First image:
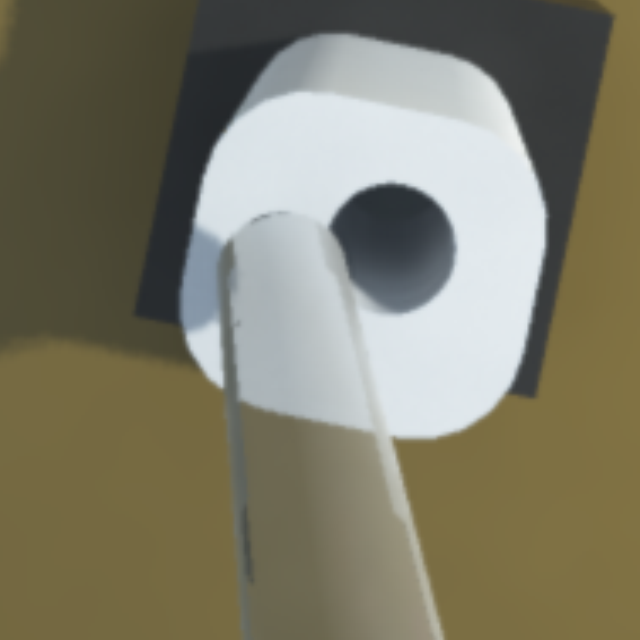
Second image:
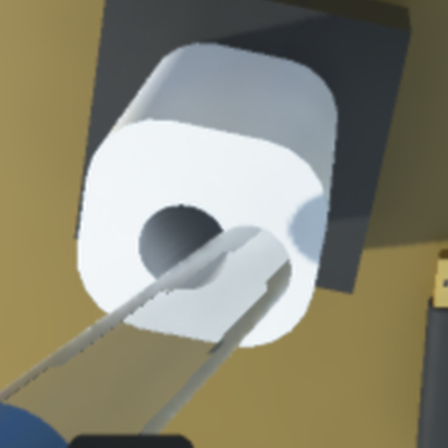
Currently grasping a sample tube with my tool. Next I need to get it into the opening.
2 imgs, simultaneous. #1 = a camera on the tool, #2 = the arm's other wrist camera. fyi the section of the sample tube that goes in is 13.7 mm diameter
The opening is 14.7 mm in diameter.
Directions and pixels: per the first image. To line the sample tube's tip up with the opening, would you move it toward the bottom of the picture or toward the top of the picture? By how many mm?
0 mm

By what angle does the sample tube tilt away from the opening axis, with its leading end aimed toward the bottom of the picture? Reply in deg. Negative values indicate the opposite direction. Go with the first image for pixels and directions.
-9

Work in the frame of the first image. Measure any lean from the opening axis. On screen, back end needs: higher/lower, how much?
Higher, 9°

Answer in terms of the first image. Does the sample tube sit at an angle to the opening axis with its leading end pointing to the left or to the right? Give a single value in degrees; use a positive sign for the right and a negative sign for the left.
-8

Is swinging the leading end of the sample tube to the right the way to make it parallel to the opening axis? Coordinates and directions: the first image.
Yes

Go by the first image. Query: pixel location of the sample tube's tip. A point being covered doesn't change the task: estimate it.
(280, 270)

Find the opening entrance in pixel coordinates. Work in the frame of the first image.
(390, 248)

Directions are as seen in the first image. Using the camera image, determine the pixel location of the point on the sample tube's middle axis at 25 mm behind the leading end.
(297, 374)

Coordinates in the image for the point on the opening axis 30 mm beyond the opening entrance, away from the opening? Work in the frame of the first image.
(387, 320)

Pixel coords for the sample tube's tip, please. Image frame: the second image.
(249, 267)

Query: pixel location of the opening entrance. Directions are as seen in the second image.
(183, 247)

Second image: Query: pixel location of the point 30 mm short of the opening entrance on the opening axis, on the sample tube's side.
(155, 318)

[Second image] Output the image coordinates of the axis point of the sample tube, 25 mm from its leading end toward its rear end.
(209, 303)

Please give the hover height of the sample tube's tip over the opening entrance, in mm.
9

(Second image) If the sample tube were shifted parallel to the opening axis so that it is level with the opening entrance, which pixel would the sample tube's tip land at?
(254, 247)

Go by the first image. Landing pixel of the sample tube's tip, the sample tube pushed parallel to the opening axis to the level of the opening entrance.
(286, 250)

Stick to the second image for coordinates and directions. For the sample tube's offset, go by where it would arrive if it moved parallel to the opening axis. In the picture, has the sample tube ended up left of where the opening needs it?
No

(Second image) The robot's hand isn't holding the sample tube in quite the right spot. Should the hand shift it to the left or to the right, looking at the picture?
It should shift it to the left.

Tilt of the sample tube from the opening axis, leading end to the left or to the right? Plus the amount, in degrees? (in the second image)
10 degrees right

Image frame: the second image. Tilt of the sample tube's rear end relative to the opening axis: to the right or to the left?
Left
